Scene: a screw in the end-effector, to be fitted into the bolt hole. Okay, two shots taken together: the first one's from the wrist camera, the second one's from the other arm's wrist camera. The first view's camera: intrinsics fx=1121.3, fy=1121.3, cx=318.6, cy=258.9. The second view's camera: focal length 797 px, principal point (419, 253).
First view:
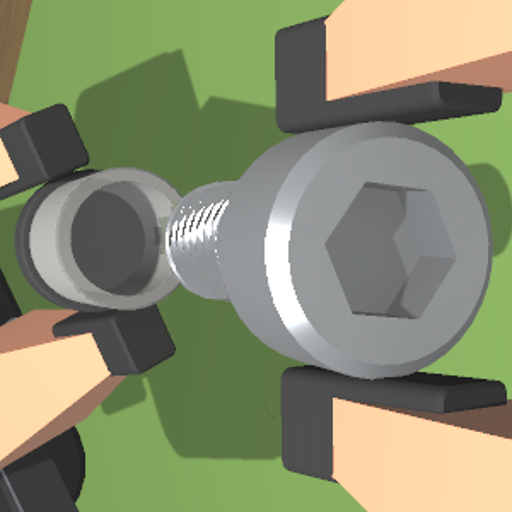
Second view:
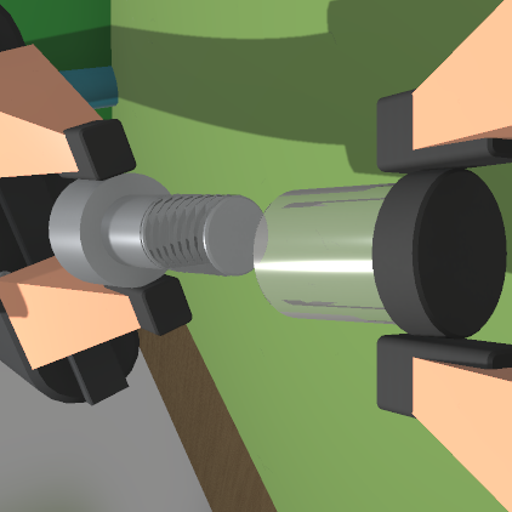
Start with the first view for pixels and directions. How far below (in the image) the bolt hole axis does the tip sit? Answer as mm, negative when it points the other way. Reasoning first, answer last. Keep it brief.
Tip at (218, 240), bolt hole at (128, 238)
Gap along the axis ≈ 22.1 mm
Pushed straight in, it lands at (174, 242)
Its miss has a component of 3.8 px toward the bottom of the picture
Scale that way ≈ 6.64 px/mm
Offset = 3.8 / 6.64 = 0.6 mm
Final answer: 0.6

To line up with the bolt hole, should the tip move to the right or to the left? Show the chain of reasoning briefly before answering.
Tip at (218, 240), bolt hole at (128, 238)
Gap along the axis ≈ 22.1 mm
Pushed straight in, it lands at (174, 242)
Its miss has a component of 46.0 px to the right
Scale that way ≈ 6.5 px/mm
Offset = 46.0 / 6.5 = 7.1 mm
Final answer: left

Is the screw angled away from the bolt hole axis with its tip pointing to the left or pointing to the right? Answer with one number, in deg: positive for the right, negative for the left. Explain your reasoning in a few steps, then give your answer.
Tip at (218, 240)
30 mm back along its center line: (312, 246)
If it were straight, that would be at (302, 236)
The difference has a component of 9.8 px to the right
At about 8.47 px/mm, that's 9.8 / 8.47 = 1.2 mm
Its tail end leans asin(1.2 / 30) = 2° that way, so its tip points to the left
Final answer: -2

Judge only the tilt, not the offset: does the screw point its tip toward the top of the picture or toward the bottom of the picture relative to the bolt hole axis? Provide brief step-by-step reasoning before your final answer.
Tip at (218, 240)
30 mm back along its center line: (312, 246)
If it were straight, that would be at (302, 236)
The difference has a component of 9.8 px toward the bottom of the picture
At about 9.15 px/mm, that's 9.8 / 9.15 = 1.1 mm
Its tail end leans asin(1.1 / 30) = 2° that way, so its tip points toward the top of the picture
Final answer: up

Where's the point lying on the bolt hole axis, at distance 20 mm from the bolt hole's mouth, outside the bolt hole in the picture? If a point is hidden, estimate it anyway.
(162, 236)

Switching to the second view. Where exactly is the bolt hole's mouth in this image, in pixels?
(300, 253)

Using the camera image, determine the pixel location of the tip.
(239, 235)

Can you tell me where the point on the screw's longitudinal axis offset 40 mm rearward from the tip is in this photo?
(119, 229)

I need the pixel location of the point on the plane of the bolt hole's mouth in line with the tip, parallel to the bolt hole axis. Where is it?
(325, 233)
